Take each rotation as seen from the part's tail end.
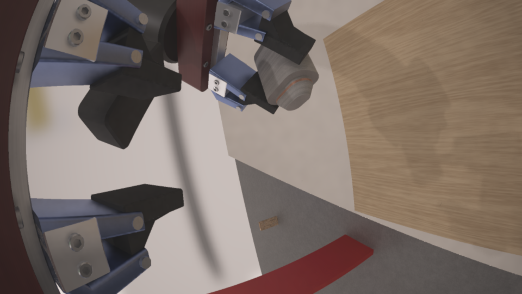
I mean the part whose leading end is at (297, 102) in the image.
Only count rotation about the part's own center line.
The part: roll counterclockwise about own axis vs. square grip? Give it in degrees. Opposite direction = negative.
11
